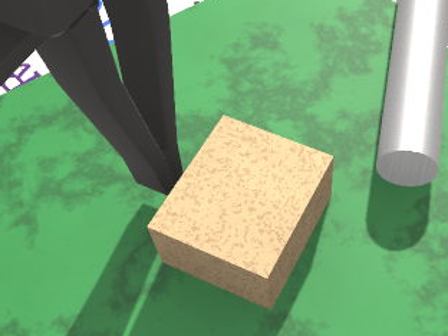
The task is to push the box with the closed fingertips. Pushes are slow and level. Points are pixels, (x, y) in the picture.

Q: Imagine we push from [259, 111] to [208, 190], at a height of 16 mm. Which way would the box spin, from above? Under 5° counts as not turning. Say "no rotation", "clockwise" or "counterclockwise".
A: counterclockwise
